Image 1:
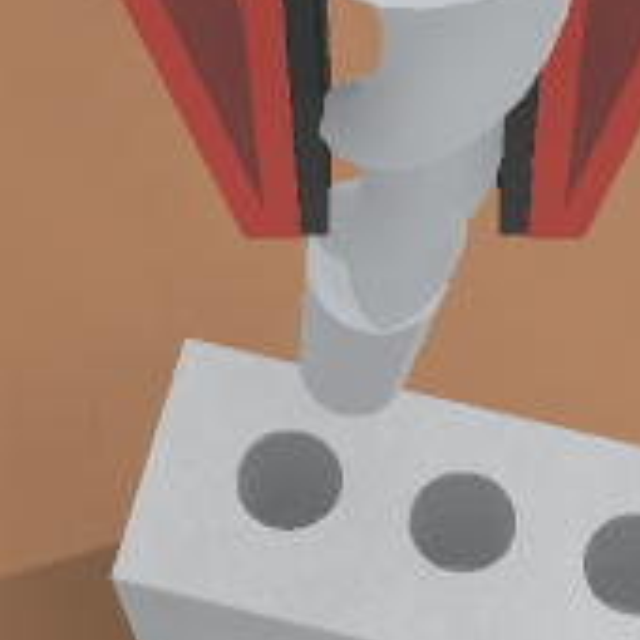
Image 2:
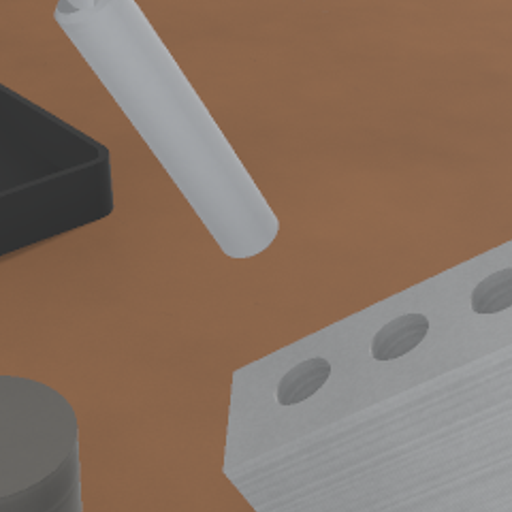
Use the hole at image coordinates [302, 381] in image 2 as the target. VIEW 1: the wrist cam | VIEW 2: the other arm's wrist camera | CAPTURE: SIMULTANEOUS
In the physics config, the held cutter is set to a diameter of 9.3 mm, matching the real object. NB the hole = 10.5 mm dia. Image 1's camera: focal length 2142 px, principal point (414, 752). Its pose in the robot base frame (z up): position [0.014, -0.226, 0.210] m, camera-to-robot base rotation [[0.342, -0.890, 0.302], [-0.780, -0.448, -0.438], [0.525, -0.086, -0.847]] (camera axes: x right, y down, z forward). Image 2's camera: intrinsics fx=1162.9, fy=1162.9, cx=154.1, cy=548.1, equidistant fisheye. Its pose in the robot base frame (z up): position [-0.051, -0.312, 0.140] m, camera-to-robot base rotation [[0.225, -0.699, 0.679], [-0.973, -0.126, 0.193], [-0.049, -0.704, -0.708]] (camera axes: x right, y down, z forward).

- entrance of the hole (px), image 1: (289, 479)
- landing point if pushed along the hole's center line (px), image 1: (360, 476)
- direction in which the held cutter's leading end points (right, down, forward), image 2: [0.47, 0.44, 0.76]
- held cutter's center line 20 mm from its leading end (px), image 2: (190, 146)

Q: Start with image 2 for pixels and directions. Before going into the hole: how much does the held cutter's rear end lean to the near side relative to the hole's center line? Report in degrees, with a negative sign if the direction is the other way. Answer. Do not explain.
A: +18
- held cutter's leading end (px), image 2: (252, 237)
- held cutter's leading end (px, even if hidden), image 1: (353, 364)
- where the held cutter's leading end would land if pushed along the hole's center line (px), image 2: (338, 356)
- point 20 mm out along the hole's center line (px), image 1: (276, 393)

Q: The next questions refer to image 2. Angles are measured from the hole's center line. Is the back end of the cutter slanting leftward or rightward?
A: It slants rightward.

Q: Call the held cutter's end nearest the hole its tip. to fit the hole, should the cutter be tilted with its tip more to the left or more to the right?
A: right

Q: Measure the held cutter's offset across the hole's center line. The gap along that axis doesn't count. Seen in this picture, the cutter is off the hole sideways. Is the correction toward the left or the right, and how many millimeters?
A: Toward the left, 6.9 mm
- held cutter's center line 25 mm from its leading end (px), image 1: (364, 317)

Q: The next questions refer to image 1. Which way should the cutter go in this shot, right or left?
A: It should go left.

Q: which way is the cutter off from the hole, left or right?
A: right

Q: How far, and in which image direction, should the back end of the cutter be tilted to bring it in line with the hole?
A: 2° to the left

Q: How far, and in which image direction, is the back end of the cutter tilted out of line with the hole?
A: 2° to the right
